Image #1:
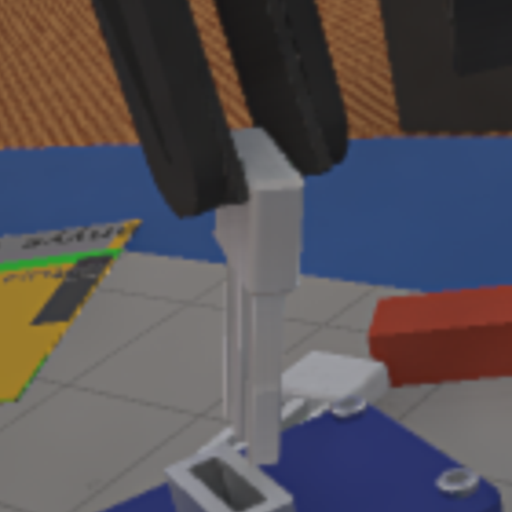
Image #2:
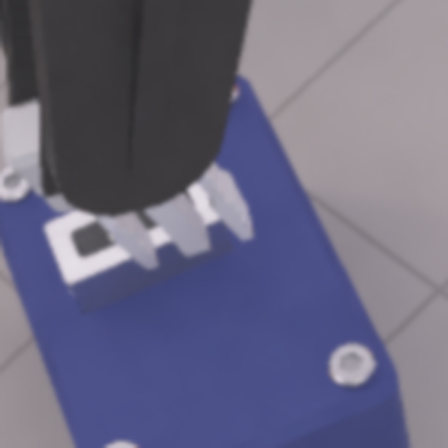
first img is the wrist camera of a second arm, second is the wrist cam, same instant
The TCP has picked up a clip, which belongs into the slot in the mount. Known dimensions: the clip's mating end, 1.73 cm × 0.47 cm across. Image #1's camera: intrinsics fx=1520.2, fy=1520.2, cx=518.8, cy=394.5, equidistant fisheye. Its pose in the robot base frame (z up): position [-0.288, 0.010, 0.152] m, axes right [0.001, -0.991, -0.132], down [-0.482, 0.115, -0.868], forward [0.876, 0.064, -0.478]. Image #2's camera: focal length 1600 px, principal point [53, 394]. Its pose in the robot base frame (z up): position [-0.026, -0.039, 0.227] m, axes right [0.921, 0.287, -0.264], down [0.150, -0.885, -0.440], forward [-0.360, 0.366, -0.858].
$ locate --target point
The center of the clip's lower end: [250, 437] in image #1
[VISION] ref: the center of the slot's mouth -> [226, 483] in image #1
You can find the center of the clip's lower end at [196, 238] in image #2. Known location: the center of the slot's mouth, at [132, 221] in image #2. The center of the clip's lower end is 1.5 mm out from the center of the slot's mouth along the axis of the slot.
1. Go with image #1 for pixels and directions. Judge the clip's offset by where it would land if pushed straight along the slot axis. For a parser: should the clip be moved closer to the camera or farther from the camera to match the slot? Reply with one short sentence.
It should be moved closer to the camera.

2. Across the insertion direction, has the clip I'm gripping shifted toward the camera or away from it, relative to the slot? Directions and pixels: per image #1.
It has shifted away from the camera.

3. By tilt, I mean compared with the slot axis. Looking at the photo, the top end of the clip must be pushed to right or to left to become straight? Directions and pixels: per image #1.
left

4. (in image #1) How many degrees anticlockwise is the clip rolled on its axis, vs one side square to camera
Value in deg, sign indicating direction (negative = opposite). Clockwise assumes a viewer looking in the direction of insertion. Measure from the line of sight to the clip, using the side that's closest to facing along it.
16

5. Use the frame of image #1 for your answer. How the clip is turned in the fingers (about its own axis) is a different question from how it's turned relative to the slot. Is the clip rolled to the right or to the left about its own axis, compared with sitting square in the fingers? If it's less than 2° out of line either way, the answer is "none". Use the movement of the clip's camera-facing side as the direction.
left

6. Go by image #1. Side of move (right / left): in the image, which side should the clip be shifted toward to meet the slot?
Left

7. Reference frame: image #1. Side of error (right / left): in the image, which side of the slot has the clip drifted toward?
Right

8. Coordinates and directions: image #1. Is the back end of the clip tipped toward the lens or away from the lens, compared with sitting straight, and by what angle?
Toward the lens, 5°

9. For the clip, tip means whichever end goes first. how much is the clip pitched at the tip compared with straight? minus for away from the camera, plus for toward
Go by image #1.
-5°

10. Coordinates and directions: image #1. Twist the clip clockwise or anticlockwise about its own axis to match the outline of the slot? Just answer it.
anticlockwise
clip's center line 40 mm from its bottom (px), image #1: [258, 195]
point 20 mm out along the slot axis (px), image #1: [195, 364]
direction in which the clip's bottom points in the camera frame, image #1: [-0.11, 0.86, 0.50]
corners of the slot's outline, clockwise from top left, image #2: [67, 232], [184, 181], [197, 210], [79, 261]
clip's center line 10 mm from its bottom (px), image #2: [176, 214]
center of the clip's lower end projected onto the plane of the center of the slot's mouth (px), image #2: [198, 243]
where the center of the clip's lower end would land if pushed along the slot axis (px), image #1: [252, 446]

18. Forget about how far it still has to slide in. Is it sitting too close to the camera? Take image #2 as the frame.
Yes
